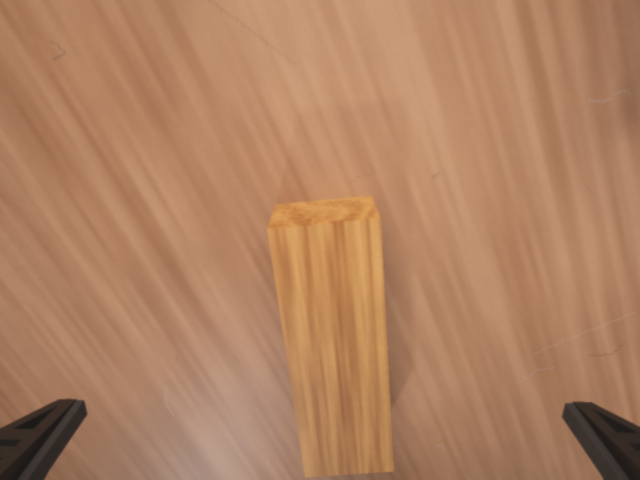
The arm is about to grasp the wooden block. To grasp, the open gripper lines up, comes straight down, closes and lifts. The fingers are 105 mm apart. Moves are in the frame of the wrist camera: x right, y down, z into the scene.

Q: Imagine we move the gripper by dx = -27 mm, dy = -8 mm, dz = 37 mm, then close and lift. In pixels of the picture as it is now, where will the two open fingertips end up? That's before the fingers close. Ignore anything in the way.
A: (61, 334) and (405, 336)

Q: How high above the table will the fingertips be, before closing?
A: 7 mm

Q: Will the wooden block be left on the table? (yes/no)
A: no
